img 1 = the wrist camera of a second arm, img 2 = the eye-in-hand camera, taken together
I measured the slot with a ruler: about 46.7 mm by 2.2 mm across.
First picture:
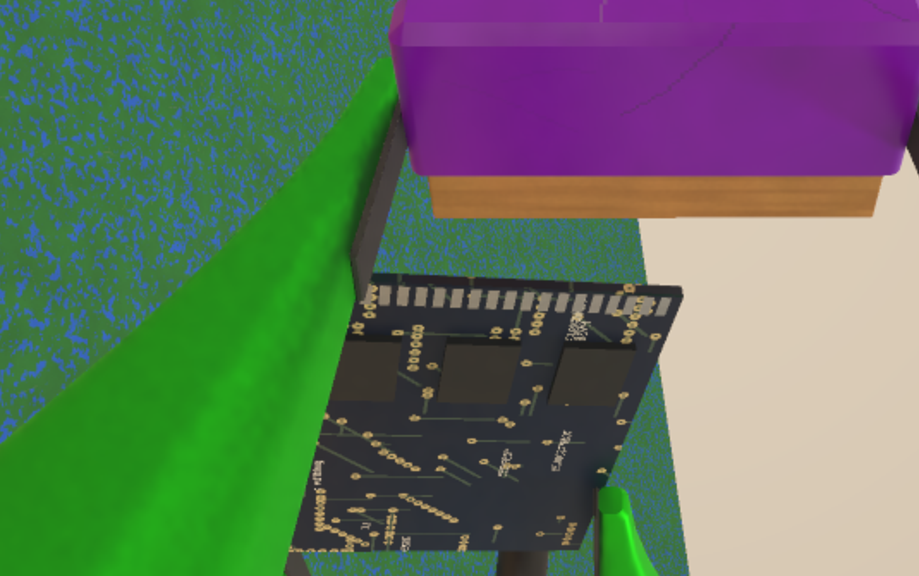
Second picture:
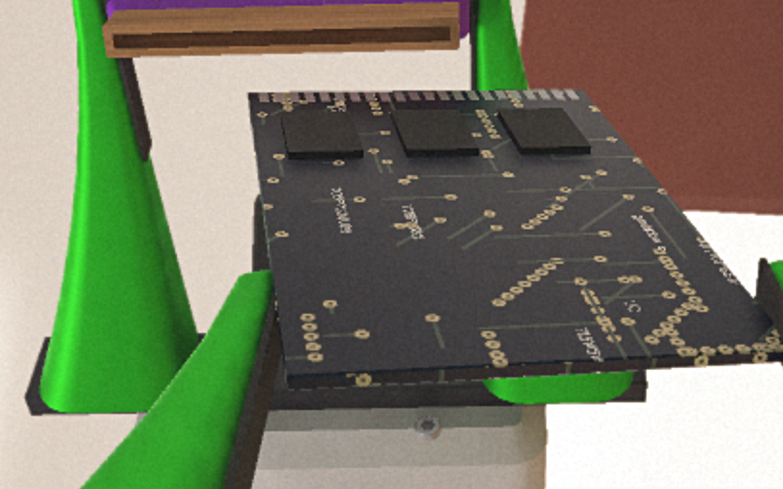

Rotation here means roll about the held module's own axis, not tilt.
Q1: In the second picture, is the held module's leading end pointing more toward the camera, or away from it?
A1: away
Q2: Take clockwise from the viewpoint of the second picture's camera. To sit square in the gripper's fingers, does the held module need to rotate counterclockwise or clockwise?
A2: counterclockwise
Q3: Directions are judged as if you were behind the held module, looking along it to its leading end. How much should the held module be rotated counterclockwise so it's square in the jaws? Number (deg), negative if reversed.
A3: +5
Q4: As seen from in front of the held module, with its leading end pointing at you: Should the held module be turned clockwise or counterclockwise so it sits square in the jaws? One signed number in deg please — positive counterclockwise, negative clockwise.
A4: -5
